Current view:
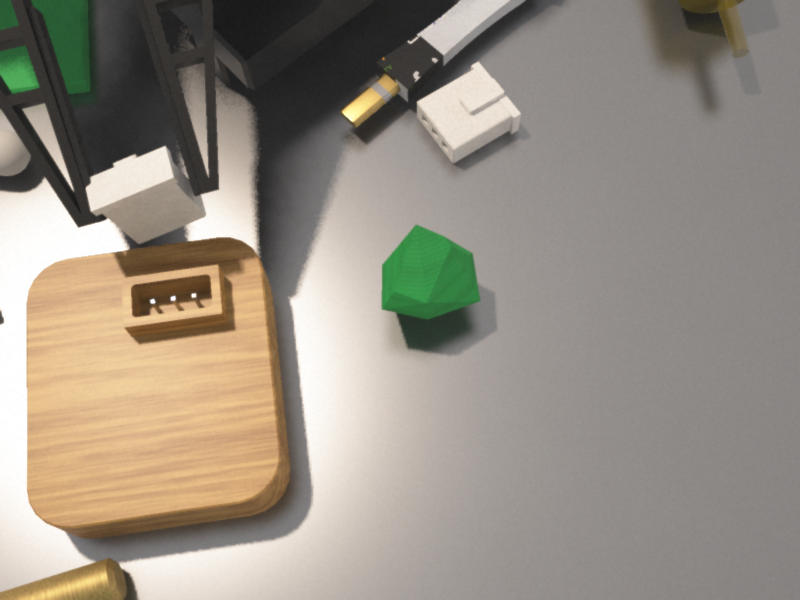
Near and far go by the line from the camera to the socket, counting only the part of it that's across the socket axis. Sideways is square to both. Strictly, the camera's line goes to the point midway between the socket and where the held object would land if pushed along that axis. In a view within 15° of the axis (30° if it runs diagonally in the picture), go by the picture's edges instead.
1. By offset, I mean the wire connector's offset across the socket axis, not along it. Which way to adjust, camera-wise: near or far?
Near.
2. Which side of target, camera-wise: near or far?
Far.
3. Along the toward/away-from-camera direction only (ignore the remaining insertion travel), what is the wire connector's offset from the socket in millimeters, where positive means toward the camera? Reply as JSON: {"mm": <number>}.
{"mm": -14.8}
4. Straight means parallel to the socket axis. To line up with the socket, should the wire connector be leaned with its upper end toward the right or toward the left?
Its upper end should be leaned toward the right.
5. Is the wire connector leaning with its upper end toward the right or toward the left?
Its upper end is leaning toward the left.
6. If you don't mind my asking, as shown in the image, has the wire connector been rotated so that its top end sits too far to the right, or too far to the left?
Its top end sits 10° too far to the left.
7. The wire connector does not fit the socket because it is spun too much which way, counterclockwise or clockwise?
counterclockwise
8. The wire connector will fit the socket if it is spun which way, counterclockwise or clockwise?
clockwise
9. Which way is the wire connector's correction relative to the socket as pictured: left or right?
Left
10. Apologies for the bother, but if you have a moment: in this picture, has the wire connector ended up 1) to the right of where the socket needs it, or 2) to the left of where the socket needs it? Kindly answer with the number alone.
1
